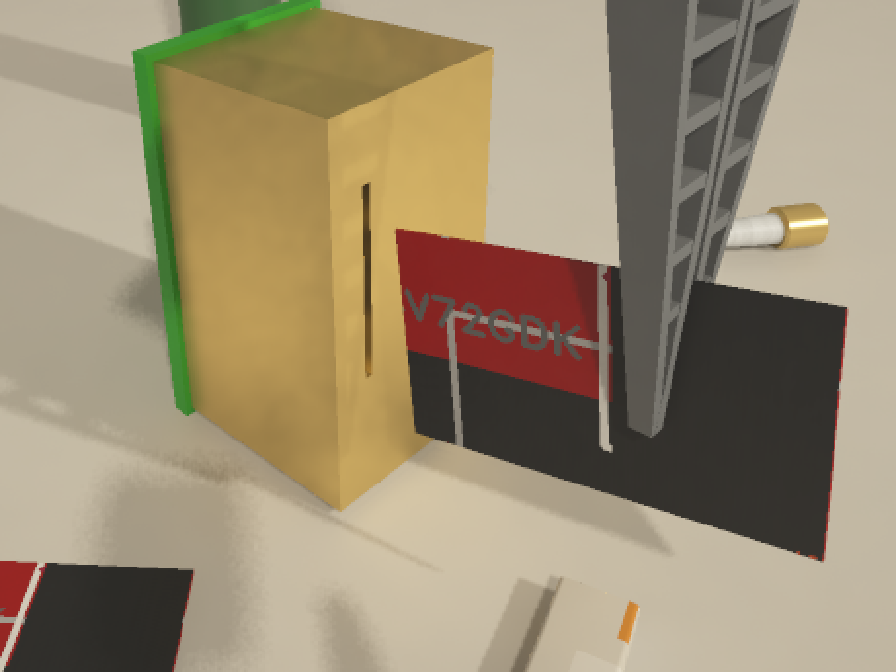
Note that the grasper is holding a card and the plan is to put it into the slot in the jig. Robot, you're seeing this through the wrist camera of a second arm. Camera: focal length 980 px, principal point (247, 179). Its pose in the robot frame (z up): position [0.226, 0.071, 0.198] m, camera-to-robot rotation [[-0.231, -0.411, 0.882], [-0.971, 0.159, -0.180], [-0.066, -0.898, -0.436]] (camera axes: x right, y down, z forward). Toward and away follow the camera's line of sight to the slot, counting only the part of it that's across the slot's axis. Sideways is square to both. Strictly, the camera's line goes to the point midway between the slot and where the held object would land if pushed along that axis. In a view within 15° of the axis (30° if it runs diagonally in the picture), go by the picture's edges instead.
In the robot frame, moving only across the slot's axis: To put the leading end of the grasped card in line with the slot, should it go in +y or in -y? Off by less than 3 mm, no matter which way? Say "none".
-y
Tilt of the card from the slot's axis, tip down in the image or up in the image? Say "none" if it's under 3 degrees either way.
down
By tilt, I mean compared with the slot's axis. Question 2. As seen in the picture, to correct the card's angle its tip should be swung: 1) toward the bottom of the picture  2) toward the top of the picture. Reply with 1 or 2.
2
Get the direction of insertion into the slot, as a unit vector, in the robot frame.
[0.88, 0.48, 0.00]
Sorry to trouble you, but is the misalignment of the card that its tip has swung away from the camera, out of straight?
No
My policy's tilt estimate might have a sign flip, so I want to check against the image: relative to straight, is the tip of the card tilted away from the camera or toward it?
The tip is tilted toward the camera.
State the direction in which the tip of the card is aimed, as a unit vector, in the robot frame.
[0.77, 0.63, -0.10]
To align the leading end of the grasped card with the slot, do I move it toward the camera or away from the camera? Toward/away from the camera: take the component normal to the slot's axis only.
away
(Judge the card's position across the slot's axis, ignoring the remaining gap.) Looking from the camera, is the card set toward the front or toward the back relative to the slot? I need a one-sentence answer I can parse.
It is set toward the front.
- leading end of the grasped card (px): (406, 334)
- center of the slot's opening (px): (367, 284)
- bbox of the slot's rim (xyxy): [362, 181, 372, 378]
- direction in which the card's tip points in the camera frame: [-0.78, -0.12, 0.61]
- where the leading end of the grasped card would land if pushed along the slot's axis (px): (347, 305)
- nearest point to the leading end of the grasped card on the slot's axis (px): (426, 312)
